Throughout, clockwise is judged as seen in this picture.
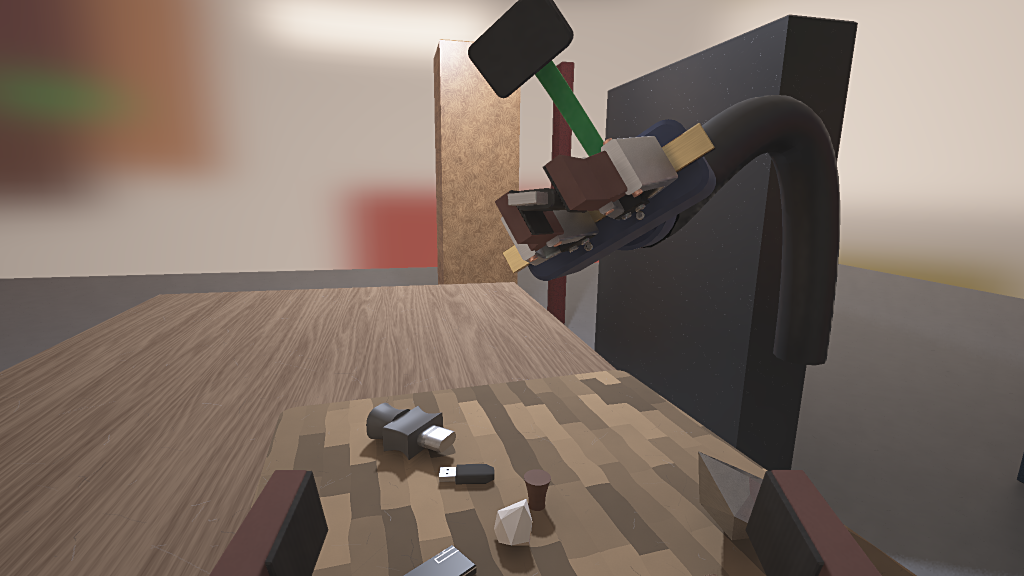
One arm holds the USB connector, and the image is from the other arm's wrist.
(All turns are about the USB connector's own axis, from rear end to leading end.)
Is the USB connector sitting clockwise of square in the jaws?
Yes
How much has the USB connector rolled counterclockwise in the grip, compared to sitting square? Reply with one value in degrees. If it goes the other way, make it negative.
-28
